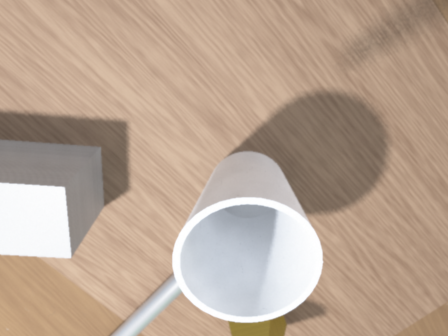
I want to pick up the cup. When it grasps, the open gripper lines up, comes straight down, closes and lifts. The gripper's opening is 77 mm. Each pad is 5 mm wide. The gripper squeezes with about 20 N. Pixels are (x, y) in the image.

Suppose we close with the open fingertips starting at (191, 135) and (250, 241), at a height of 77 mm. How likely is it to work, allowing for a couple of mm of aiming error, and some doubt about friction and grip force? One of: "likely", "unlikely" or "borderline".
likely
